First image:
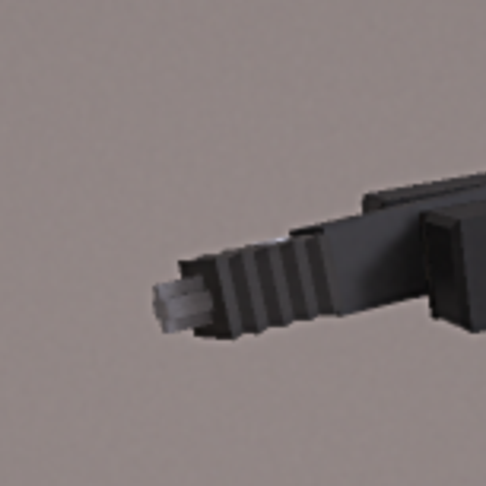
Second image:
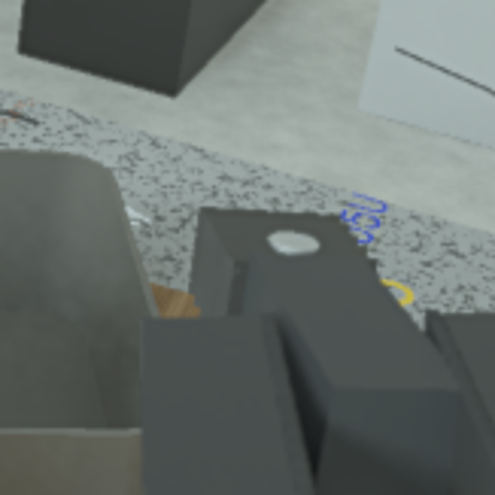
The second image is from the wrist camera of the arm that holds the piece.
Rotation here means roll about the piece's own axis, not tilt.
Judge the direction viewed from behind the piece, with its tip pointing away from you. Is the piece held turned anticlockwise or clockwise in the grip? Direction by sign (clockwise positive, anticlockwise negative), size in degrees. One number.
7

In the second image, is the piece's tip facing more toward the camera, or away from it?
away
